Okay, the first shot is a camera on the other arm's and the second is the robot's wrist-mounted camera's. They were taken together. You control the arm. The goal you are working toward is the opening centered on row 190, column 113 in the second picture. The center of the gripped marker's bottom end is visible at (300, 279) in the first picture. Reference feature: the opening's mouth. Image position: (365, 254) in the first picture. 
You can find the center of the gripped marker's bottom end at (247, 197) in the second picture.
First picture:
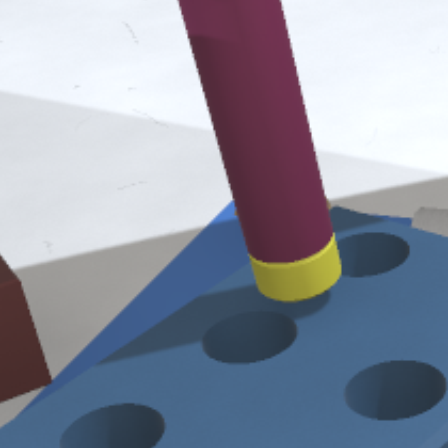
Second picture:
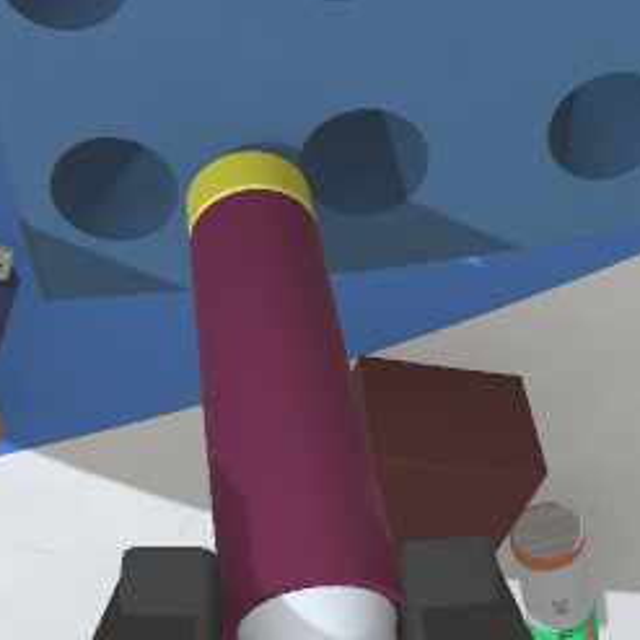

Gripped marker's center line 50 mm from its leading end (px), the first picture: (241, 46)
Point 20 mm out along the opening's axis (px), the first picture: (353, 167)
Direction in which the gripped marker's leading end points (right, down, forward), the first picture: [0.13, 0.75, 0.65]
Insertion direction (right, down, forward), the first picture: [0.08, 0.80, 0.60]
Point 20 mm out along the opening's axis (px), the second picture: (99, 280)
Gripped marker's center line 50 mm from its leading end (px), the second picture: (290, 469)
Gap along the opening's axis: 4 mm
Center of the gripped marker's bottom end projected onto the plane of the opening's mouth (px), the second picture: (247, 182)
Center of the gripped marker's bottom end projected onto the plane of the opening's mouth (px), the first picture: (303, 295)
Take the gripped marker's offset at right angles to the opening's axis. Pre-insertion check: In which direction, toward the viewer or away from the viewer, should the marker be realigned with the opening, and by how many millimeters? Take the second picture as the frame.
Away from the viewer, 4 mm
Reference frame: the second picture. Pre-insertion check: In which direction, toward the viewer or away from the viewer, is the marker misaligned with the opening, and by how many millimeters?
Toward the viewer, 4 mm
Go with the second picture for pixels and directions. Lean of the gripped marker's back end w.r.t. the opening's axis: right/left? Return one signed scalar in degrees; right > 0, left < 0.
+4.7
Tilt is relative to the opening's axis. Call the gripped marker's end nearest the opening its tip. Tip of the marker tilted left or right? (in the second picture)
Left
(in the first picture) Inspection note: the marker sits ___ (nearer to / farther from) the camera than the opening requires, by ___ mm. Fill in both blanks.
Nearer to, 13 mm
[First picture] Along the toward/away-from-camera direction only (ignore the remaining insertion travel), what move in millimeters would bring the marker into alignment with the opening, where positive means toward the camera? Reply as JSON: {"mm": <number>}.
{"mm": -13}
